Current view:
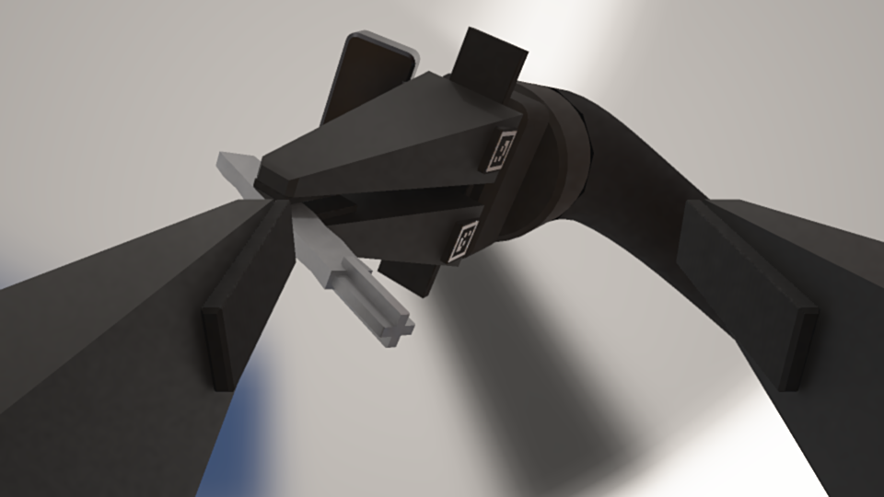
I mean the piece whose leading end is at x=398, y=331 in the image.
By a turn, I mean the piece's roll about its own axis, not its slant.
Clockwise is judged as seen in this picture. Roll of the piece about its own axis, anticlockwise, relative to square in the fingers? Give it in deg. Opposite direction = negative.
-1.1
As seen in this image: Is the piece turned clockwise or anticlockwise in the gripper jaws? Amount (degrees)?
clockwise, 1.1 deg
